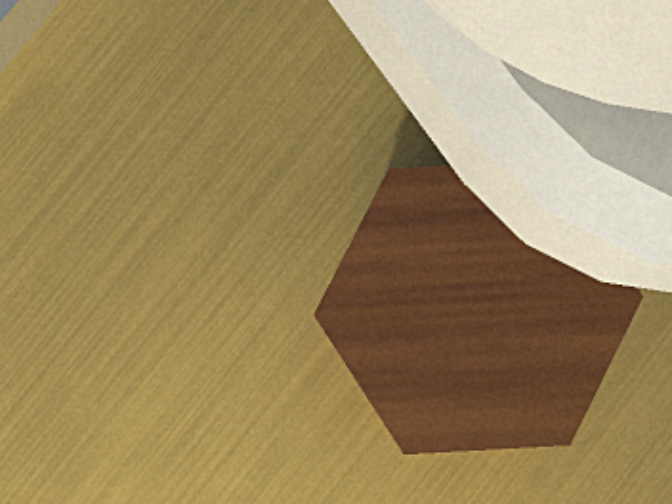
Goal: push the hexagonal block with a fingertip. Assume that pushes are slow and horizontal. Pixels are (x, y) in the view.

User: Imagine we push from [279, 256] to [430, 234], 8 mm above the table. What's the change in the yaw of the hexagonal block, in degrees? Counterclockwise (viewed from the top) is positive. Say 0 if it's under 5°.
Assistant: -28
